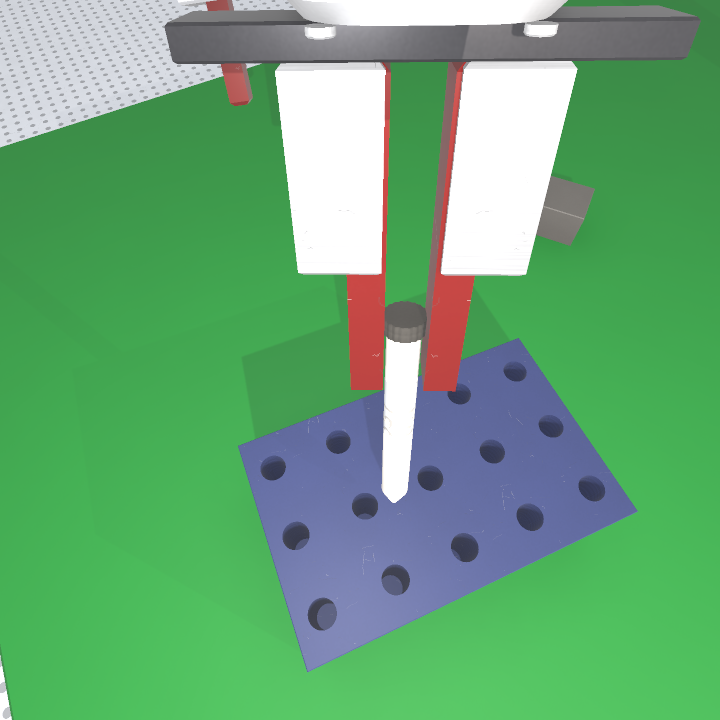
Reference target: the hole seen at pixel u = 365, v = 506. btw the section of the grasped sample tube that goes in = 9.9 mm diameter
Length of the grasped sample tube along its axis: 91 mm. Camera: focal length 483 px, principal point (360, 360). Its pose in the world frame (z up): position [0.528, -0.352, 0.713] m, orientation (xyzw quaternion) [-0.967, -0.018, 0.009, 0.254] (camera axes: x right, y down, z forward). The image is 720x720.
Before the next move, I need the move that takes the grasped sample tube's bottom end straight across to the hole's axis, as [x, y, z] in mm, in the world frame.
[-11.3, -0.8, 0.0]
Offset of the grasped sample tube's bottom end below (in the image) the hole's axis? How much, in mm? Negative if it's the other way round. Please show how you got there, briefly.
Leading end at (393, 500), hole at (365, 506)
Gap along the axis ≈ 8.3 mm
Pushed straight in, it lands at (392, 504)
Its miss has a component of 1.0 px toward the top of the picture
Scale that way ≈ 2.49 px/mm
Offset = 1.0 / 2.49 = 0.4 mm
Answer: -0.4
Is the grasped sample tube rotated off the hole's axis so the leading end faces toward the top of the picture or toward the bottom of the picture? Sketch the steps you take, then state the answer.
Leading end at (393, 500)
50 mm back along its center line: (399, 415)
If it were straight, that would be at (402, 460)
The difference has a component of 48.3 px toward the top of the picture
At about 3.01 px/mm, that's 48.3 / 3.01 = 16.0 mm
Its top leans asin(16.0 / 50) = 19° that way, so its leading end points toward the bottom of the picture
Answer: down
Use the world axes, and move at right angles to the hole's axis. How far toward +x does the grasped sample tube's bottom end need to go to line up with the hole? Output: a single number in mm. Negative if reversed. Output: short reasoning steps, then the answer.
Move to the right ≈ -11.4 mm, along [1.00, 0.04, 0.00]
Move toward the bottom of the picture ≈ 0.4 mm, along [0.04, -1.00, 0.00]
x: -11.4 × 1.0 + 0.4 × 0.04 = -11.4 mm
Answer: -11.4
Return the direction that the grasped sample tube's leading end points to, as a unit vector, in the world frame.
[0.02, -0.32, -0.95]
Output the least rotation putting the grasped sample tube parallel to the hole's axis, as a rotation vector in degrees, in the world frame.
[19, 1, 0]
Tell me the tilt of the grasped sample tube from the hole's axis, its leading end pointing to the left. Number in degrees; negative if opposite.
0
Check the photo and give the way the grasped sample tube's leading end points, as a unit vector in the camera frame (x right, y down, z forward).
[0.01, 0.75, 0.67]
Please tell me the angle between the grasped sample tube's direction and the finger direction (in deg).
0 deg
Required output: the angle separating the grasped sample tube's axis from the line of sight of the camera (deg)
32 deg
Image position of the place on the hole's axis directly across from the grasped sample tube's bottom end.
(365, 501)
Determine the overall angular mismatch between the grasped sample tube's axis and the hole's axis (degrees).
19 deg
